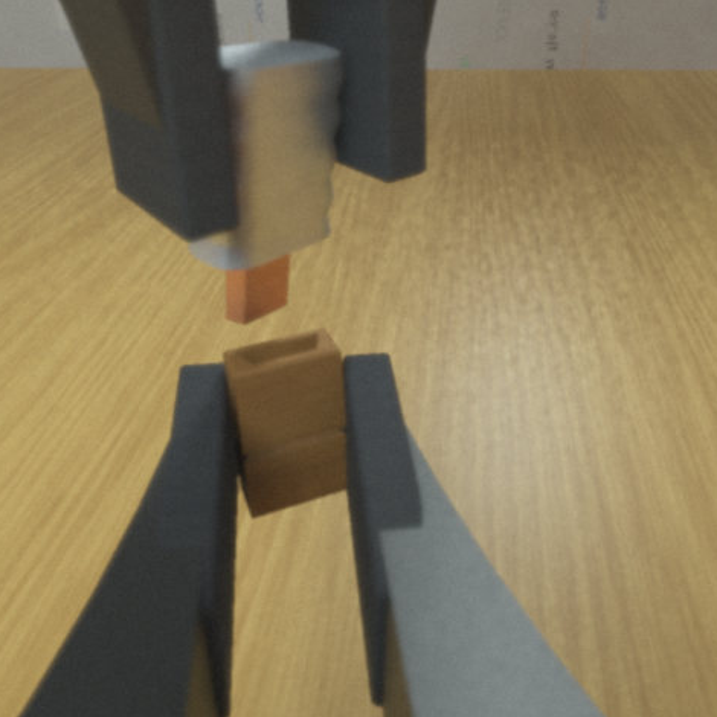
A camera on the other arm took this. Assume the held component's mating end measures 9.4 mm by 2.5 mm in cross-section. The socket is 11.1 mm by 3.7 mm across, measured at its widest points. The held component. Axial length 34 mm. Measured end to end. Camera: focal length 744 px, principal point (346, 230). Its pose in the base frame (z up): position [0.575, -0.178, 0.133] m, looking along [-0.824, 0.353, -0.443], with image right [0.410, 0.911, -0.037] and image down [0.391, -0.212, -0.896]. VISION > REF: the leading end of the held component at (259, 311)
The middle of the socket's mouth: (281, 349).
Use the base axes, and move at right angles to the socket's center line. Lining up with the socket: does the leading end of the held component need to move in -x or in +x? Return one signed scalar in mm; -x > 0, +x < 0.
-5.2
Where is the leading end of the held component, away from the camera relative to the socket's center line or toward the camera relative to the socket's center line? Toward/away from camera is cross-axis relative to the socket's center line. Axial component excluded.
Away
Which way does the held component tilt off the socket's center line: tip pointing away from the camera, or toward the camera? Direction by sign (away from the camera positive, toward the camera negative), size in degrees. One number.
3.5
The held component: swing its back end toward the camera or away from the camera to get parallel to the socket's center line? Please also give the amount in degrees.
Away, 3.5 degrees
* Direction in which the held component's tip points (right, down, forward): [-0.08, 0.90, 0.43]
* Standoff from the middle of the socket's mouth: 3.1 mm
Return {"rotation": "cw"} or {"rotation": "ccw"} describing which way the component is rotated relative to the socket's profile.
{"rotation": "ccw"}
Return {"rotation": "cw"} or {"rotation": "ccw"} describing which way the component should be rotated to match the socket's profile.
{"rotation": "cw"}
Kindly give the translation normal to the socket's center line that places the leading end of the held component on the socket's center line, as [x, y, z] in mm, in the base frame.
[5.2, 0.9, 0.3]
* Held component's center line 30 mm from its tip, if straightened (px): (235, 82)
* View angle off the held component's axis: 57.6 degrees
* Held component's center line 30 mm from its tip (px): (268, 85)
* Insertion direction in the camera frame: [0.05, 0.92, 0.40]
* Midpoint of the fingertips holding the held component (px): (273, 182)
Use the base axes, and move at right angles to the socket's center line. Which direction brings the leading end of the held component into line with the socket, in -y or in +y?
+y
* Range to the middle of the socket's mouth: 9.6 cm
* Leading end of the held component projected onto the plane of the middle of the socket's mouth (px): (261, 332)
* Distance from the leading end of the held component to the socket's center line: 5.3 mm
